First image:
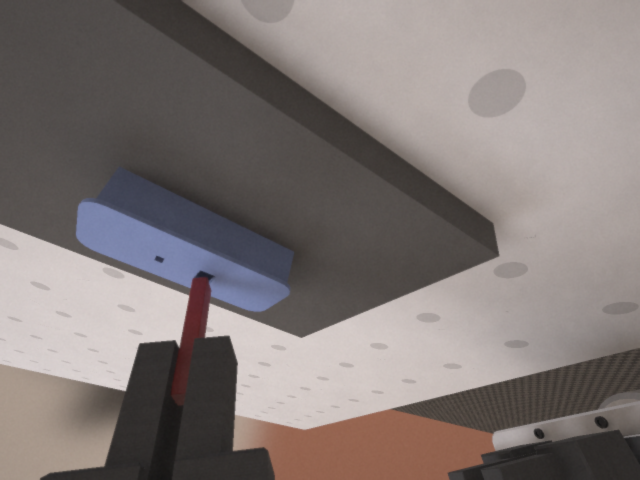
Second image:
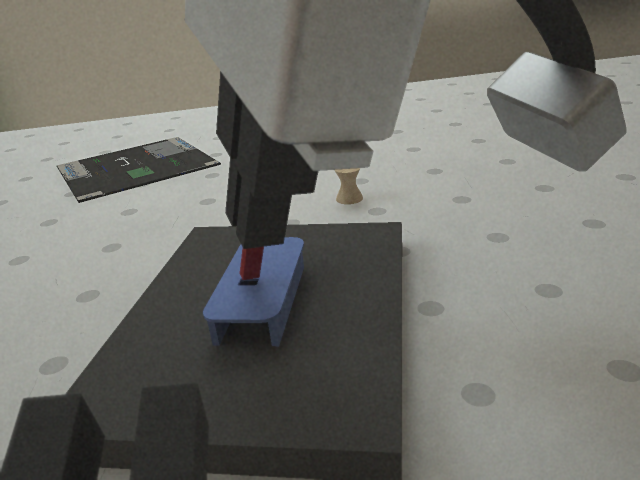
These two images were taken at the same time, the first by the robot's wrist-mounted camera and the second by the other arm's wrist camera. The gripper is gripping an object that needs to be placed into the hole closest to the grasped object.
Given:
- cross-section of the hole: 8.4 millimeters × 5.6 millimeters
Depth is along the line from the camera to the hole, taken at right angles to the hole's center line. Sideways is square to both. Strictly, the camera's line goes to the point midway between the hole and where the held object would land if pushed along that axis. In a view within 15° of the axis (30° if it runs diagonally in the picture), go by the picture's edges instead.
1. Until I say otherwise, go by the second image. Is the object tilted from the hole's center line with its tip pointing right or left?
left

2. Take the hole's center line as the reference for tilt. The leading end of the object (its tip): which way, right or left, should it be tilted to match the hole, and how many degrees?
Right, 13°

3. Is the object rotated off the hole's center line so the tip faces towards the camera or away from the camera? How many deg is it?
away, 12°

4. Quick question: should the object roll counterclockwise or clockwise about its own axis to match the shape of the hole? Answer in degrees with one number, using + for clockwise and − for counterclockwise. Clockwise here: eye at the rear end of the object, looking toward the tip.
+33

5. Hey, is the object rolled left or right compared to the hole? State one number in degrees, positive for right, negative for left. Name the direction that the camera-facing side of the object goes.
+33

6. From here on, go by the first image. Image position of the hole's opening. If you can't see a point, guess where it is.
(204, 277)

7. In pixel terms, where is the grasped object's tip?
(202, 284)

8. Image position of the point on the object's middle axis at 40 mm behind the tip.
(183, 398)

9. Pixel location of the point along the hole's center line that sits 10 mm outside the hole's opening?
(194, 302)

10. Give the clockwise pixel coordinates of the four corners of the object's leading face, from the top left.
(192, 277), (207, 276), (211, 290), (197, 291)

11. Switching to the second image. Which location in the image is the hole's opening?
(248, 281)

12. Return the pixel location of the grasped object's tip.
(249, 275)

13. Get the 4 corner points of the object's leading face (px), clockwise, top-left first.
(239, 272), (256, 270), (259, 277), (242, 280)

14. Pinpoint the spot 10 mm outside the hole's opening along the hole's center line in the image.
(245, 262)

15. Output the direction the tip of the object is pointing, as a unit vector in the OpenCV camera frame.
[-0.18, 0.79, 0.58]

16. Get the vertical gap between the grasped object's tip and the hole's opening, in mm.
3.2 mm

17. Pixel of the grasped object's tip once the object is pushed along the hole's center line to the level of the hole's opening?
(250, 281)

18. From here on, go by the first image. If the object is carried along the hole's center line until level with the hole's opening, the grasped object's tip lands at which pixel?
(205, 276)

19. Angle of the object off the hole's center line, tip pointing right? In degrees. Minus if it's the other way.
-9

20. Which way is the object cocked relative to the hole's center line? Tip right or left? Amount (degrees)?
left, 9°
